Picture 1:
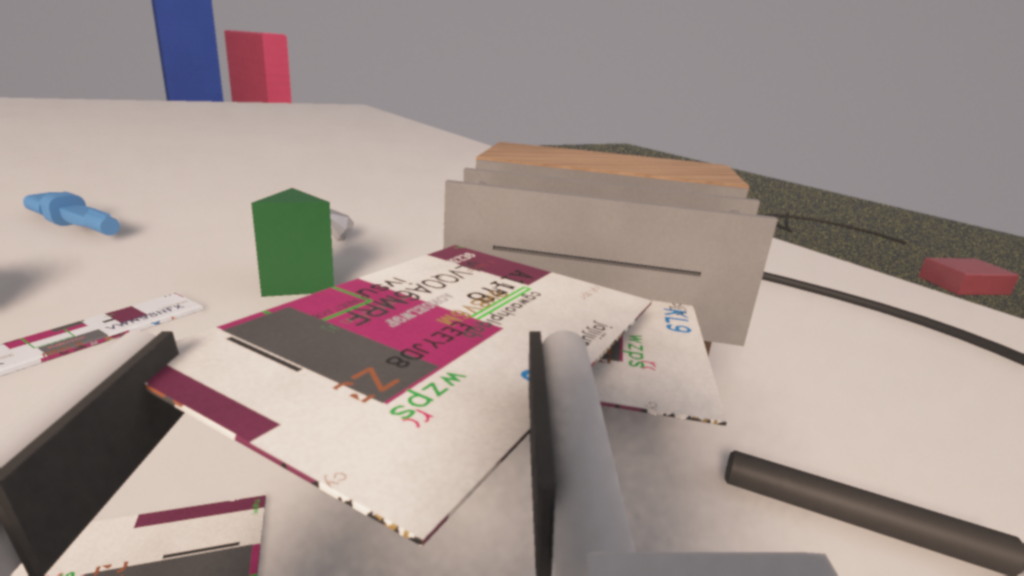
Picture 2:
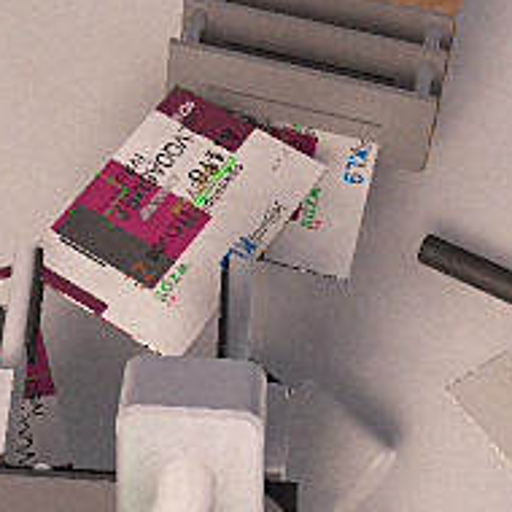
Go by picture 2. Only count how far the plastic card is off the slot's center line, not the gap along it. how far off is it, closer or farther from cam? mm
farther, 2.1 mm

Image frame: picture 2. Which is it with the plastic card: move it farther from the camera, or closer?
Move it closer to the camera, 2.1 mm.

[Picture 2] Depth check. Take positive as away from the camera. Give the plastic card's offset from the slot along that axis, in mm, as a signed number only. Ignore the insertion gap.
+2.1

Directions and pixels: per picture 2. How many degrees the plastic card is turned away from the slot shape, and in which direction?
2° clockwise

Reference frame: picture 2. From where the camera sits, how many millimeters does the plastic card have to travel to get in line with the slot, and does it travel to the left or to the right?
11.3 mm, to the right

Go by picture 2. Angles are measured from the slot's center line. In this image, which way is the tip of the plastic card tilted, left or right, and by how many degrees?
Right, 19 degrees

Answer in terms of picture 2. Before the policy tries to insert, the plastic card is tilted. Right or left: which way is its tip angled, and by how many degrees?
Right, 19 degrees

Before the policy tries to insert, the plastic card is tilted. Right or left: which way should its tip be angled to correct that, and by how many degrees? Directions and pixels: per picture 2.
Left, 19 degrees

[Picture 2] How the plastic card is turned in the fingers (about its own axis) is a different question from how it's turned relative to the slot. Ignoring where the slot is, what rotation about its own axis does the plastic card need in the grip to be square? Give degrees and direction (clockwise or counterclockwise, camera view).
8° counterclockwise

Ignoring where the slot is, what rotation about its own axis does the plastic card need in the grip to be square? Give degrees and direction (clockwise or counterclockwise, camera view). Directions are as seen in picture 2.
8° counterclockwise

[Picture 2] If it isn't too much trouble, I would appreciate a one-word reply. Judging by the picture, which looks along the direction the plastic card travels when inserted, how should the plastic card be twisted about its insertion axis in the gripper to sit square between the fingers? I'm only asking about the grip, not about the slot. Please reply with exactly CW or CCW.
CCW
